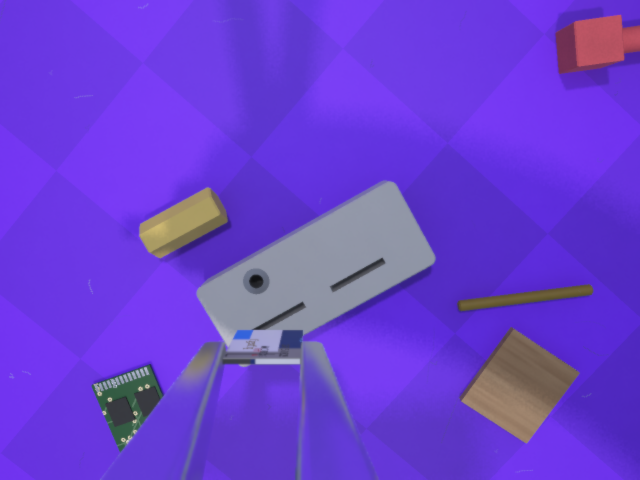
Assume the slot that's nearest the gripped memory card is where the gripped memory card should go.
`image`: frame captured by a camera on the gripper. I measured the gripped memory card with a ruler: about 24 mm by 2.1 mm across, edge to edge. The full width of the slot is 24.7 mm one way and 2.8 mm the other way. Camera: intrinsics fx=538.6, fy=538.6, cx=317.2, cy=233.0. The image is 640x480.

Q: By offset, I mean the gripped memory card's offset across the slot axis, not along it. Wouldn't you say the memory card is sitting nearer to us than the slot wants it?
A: Yes
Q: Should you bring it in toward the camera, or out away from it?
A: Out away from it
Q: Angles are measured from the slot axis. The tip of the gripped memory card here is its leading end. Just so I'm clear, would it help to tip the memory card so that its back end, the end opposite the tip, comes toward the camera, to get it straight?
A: No
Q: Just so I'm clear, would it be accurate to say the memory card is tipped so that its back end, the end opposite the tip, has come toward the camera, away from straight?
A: Yes
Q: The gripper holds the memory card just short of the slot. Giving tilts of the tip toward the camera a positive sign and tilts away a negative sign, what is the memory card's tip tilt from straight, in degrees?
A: -2°
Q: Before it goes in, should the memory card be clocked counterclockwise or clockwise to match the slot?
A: counterclockwise
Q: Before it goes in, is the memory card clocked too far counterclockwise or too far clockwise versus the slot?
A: clockwise
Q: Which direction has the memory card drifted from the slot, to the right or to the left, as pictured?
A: It has drifted to the left.
